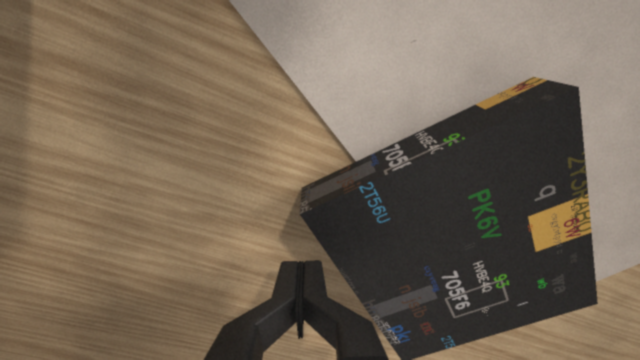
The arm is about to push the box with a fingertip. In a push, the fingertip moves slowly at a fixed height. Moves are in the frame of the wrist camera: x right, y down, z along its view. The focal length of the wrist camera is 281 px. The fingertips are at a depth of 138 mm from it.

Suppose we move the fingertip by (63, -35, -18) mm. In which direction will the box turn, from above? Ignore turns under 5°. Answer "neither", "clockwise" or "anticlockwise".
clockwise
